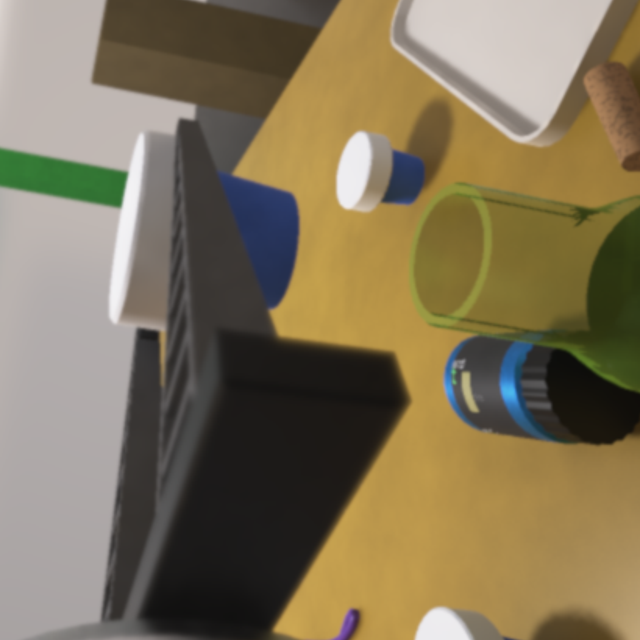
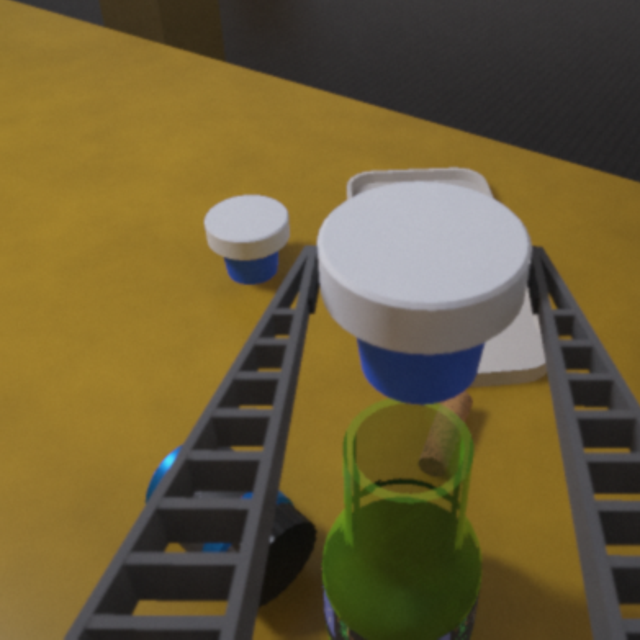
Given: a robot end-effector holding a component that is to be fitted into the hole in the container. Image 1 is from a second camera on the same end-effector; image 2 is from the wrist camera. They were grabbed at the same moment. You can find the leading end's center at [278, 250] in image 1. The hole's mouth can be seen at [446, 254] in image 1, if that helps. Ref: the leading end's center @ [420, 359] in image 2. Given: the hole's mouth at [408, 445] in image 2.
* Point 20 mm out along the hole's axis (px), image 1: [377, 241]

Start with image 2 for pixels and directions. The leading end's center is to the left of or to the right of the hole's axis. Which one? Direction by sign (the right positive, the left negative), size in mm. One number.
1.9

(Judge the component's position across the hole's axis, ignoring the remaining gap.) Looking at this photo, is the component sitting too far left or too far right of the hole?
It's sitting too far right.
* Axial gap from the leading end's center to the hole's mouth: 50.3 mm

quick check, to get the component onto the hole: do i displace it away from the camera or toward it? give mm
away from the camera, 13.4 mm

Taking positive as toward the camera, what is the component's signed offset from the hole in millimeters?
+13.4 mm
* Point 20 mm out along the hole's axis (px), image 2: [410, 401]
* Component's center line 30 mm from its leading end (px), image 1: [159, 230]
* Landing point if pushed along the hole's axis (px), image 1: [465, 283]
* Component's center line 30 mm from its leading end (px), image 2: [423, 265]

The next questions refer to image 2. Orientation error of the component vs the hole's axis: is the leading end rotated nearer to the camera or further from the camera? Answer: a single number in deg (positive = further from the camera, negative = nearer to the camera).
0
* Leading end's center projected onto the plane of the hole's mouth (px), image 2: [412, 483]

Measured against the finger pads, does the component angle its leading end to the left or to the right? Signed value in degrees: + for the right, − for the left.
-2

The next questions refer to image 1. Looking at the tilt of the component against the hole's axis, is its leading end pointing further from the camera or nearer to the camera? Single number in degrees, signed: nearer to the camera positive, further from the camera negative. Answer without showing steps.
0
